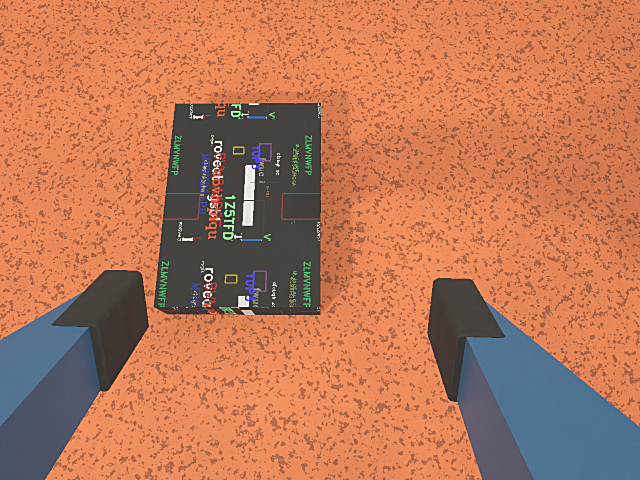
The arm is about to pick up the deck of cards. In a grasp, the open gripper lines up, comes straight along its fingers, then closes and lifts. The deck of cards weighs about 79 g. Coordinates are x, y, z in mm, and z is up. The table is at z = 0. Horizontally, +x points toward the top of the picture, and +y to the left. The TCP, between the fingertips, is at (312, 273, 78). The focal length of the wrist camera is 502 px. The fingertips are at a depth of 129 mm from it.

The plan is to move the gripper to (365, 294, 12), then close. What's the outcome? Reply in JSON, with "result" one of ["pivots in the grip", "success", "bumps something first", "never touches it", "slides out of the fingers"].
{"result": "success"}

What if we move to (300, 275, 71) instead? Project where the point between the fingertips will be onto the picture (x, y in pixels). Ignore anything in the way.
(279, 355)

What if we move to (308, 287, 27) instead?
(256, 342)
